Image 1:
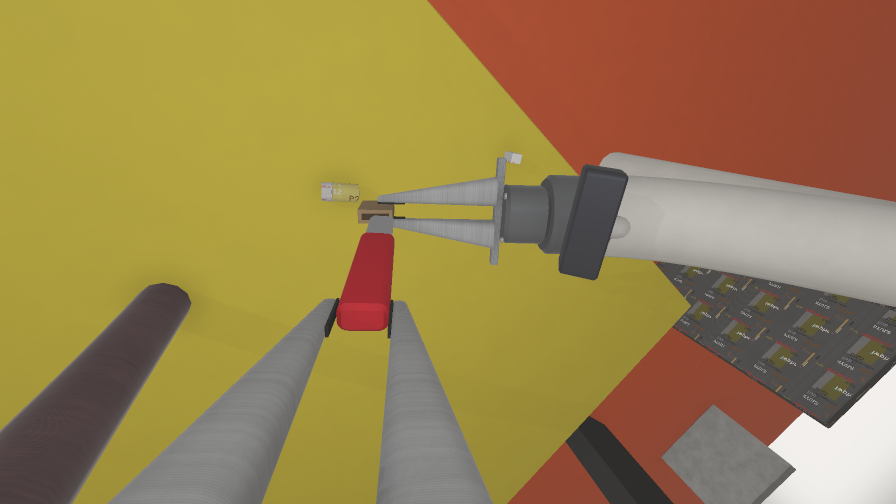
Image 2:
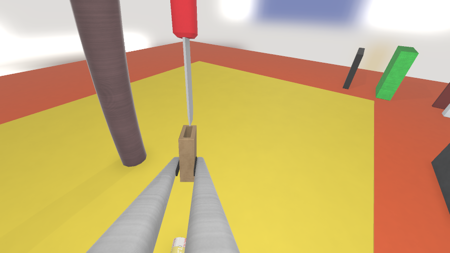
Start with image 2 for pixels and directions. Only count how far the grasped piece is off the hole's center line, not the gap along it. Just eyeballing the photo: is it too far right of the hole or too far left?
It's too far right.
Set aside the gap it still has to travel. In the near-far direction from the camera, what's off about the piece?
It's too near the camera.
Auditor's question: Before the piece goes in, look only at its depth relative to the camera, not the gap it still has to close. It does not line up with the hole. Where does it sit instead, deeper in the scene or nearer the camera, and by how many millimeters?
Nearer the camera, 6 mm
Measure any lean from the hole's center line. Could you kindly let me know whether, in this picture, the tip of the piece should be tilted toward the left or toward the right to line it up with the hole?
The tip should be tilted toward the left.
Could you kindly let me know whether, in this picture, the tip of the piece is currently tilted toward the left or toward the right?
The tip is tilted toward the right.
